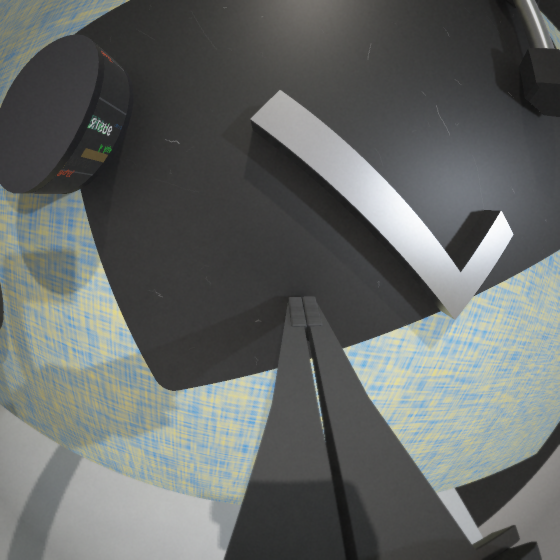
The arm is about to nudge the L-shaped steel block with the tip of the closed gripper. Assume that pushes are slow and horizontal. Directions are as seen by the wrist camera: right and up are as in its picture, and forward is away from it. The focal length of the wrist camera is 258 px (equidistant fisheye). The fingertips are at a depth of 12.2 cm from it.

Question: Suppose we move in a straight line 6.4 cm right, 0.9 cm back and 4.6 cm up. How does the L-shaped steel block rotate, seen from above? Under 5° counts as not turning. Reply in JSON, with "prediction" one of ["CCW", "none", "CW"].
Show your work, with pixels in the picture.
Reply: The push goes from (301, 304) to (426, 212).
In the picture, it goes mostly right.
The center of mass is at (413, 223).
The push's line passes through the center of mass.
Pushing right, through the center of mass, slides it with almost no turn.
Answer: {"prediction": "none"}
